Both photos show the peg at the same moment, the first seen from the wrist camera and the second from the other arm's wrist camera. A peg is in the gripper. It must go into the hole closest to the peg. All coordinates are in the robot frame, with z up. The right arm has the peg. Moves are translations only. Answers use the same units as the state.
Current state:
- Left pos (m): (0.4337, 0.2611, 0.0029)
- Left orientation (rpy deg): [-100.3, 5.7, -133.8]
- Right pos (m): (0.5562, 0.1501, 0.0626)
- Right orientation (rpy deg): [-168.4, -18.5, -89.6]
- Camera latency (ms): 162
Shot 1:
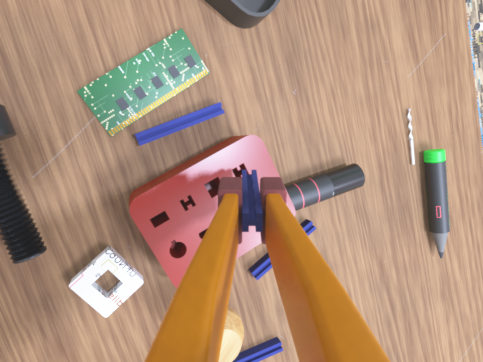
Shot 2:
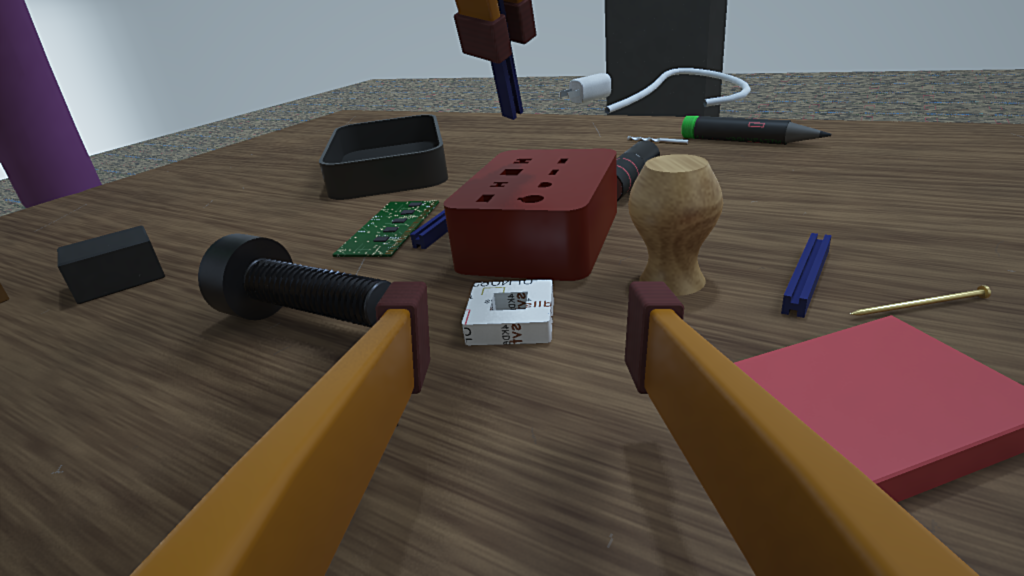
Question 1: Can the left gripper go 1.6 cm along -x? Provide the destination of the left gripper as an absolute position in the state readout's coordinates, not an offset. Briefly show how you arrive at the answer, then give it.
Now at (0.4337, 0.2611, 0.0029)
Move by (-0.0160, 0.0000, 0.0000)
x: 0.4337 - 0.0160 = 0.4177
y: 0.2611 + 0.0000 = 0.2611
z: 0.0029 + 0.0000 = 0.0029
Answer: (0.4177, 0.2611, 0.0029)
